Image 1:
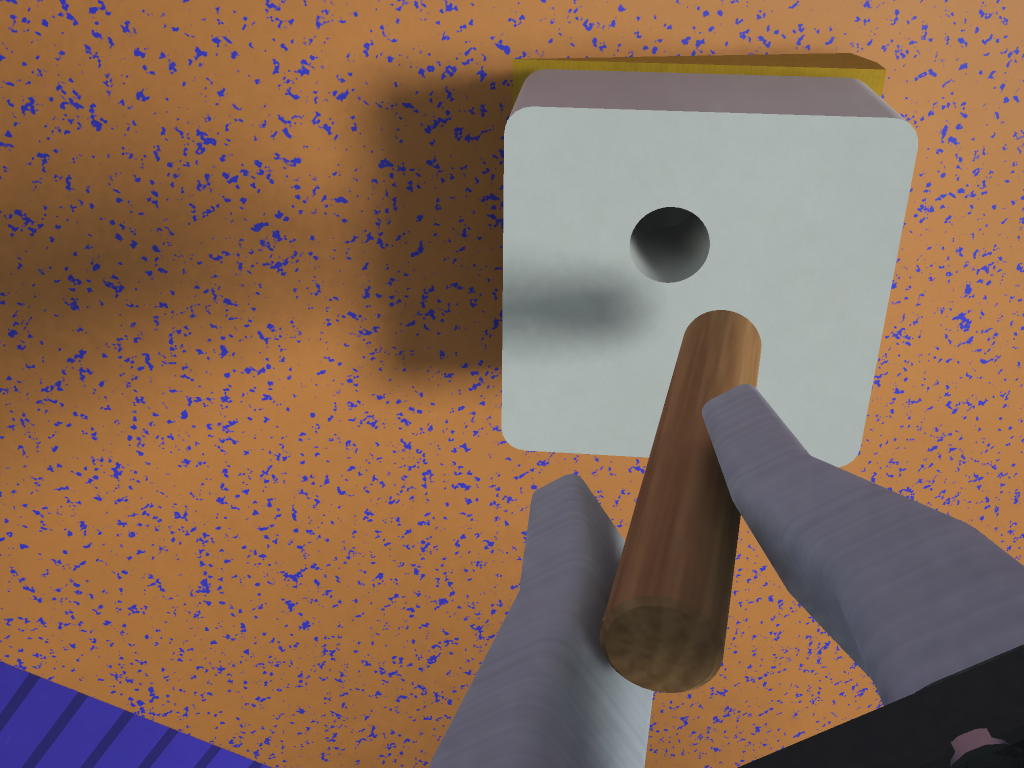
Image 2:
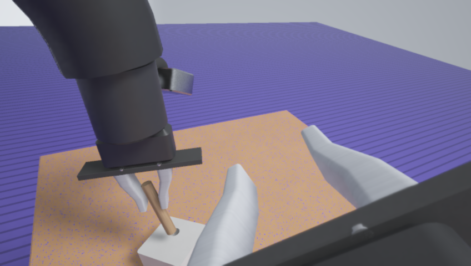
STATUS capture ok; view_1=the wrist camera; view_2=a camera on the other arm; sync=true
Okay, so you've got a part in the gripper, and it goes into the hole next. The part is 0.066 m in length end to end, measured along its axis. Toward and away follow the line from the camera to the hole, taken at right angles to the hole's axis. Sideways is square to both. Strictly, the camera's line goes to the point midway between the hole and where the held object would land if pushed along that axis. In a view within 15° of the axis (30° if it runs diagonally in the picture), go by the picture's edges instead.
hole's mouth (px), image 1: (669, 245)
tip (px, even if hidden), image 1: (721, 343)
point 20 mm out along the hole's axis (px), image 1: (676, 294)
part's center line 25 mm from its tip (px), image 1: (704, 427)
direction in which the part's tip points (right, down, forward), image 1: [0.26, -0.45, 0.86]
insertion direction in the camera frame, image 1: [0.09, -0.45, 0.89]
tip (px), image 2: (171, 231)
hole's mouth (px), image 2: (174, 232)
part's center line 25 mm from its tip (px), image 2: (162, 214)
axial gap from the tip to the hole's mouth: 13 mm
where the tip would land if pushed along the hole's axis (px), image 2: (174, 240)
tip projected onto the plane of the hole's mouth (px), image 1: (714, 309)
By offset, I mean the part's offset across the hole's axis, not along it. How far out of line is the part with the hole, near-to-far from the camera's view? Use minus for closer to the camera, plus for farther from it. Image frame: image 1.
+12 mm
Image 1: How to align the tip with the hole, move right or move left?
left
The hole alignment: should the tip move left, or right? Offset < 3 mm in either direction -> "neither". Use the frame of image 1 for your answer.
left
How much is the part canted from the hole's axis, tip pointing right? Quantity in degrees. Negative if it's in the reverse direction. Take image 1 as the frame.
+9.7
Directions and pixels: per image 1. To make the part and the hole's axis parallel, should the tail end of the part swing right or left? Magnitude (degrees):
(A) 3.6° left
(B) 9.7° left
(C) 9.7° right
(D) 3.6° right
C
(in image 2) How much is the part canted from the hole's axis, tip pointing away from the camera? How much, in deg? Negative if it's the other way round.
-6.9
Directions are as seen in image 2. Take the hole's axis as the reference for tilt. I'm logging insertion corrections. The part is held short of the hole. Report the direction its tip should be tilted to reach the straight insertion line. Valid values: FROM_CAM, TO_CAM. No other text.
FROM_CAM
